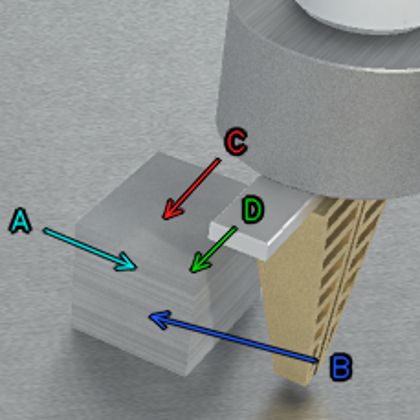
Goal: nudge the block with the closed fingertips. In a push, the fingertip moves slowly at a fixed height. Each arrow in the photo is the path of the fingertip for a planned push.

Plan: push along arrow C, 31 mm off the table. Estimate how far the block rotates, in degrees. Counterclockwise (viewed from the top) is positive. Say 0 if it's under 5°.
7
